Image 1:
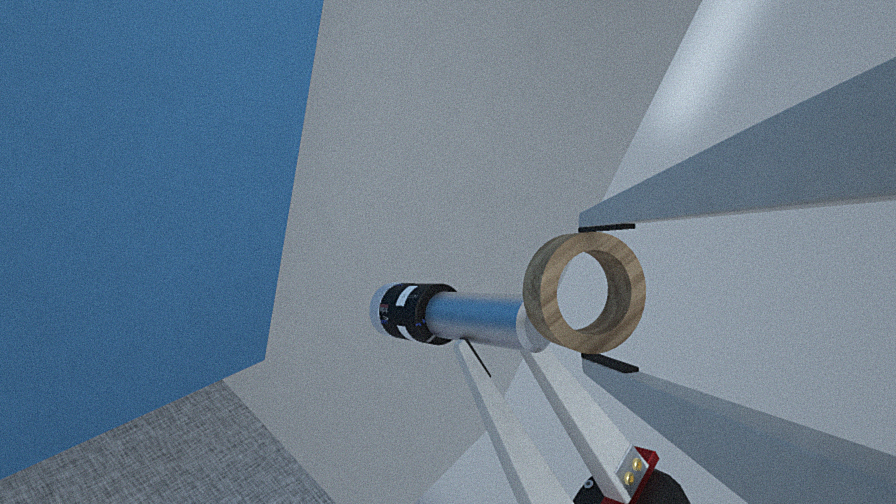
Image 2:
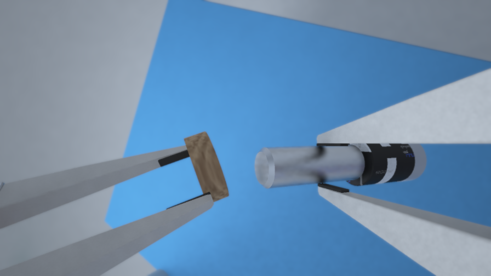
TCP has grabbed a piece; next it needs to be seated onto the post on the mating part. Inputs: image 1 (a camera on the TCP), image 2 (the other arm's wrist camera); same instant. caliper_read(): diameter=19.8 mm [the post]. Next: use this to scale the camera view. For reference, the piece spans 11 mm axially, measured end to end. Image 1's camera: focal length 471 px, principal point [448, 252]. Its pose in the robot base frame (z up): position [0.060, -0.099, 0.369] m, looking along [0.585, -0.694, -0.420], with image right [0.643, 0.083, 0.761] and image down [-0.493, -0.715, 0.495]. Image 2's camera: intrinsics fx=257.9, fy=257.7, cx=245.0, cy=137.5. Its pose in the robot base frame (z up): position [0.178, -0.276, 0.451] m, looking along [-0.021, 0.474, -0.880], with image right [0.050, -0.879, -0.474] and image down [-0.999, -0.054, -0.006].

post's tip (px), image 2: [261, 168]
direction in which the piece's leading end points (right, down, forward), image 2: [0.92, -0.33, 0.21]

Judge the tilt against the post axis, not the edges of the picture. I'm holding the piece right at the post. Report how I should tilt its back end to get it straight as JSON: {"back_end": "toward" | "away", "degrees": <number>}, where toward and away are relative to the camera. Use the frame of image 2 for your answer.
{"back_end": "toward", "degrees": 11}
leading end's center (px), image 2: [216, 163]
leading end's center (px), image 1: [573, 290]
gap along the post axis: 18.3 mm

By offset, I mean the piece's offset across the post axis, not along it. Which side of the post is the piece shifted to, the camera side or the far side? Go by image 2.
The far side, 12.8 mm.

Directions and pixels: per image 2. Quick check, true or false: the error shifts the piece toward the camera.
False
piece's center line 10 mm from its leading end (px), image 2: [197, 170]

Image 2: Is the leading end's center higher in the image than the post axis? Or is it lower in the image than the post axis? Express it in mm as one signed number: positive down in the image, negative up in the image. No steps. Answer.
-3.5
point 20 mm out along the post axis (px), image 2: [221, 170]
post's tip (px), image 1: [540, 324]
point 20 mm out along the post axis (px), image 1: [590, 328]
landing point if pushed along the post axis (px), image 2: [250, 161]
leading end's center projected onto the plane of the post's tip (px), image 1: [528, 289]

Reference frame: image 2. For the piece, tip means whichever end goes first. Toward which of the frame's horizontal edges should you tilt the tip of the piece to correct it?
Toward the bottom edge
